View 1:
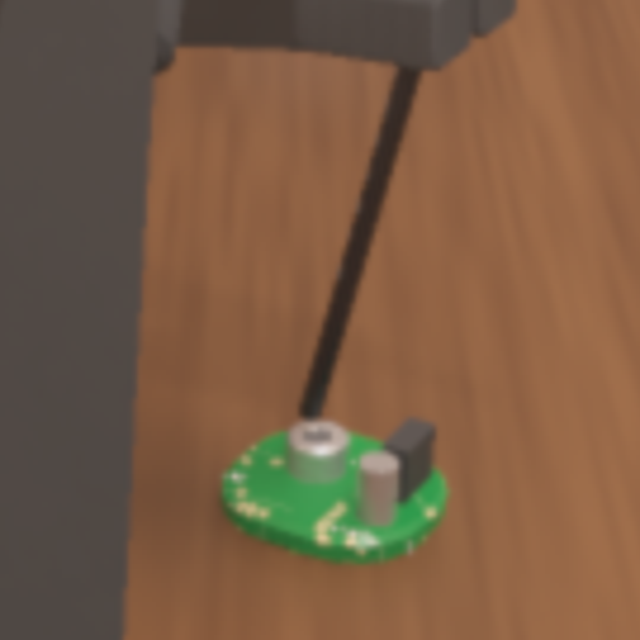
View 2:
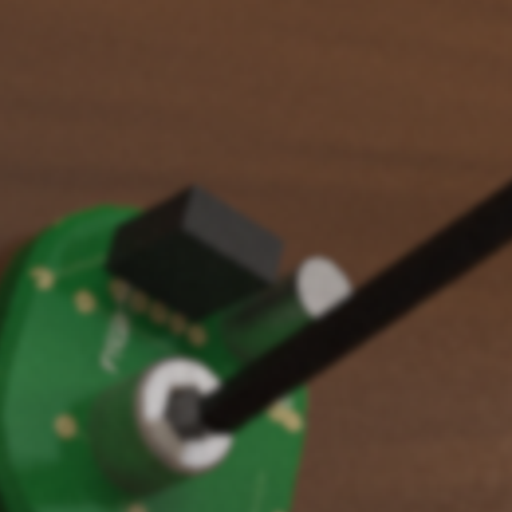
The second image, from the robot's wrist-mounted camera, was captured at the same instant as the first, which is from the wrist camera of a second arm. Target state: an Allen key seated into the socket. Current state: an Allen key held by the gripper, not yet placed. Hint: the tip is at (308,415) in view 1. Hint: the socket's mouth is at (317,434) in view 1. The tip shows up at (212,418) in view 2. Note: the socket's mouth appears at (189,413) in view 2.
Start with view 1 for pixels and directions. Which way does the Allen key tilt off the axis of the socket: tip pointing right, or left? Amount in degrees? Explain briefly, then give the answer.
Tip at (308,415)
50 mm back along its center line: (402,94)
If it were straight, that would be at (324,64)
The difference has a component of 78.2 px right
At about 8.18 px/mm, that's 78.2 / 8.18 = 9.6 mm
Its rear end leans asin(9.6 / 50) = 11° that way, so its tip points left
=> Left, 11°
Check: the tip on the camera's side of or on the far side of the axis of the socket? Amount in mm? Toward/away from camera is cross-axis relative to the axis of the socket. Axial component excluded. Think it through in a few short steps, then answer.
View 1: tip at (308,415), socket at (317,434)
View 2: tip at (212,418), socket at (189,413)
Let g be the gap along the axis, d the offset away from view 1's camera, and s the offset to the right in view 1
s ≈ -1.3 mm
In view 1 it looks 2.6 mm out along the axis: 0.86 g + 0.51 d = 2.6
In view 2 it looks 1.1 mm out along the axis: 0.71 g - 0.66 d + 0.24 s = 1.1
Solving: g = 2.6 mm, d = 0.7 mm
=> Far side, 0.7 mm
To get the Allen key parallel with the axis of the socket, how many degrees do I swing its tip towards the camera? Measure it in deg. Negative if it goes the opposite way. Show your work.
If it were straight, the Allen key would be seen about 60° from end-on
It's seen about 54° from end-on
Its rear end leans 60 - 54 = 6° towards the camera, so its tip points away from the camera
=> 6
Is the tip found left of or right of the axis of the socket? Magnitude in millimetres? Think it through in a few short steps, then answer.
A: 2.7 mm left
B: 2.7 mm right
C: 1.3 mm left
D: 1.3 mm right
Tip at (308,415), socket at (317,434)
Gap along the axis ≈ 2.6 mm
Pushed straight in, it lands at (308,432)
Its miss has a component of 9.8 px left
Scale that way ≈ 7.55 px/mm
Offset = 9.8 / 7.55 = 1.3 mm
=> C
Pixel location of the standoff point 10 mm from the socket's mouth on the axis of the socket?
(320,369)
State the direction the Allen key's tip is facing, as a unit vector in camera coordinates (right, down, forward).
[-0.26, 0.82, 0.51]
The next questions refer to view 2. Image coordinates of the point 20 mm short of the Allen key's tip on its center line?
(441,259)
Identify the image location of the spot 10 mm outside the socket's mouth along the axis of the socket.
(296,361)
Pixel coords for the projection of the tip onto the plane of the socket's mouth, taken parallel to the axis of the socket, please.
(185,432)
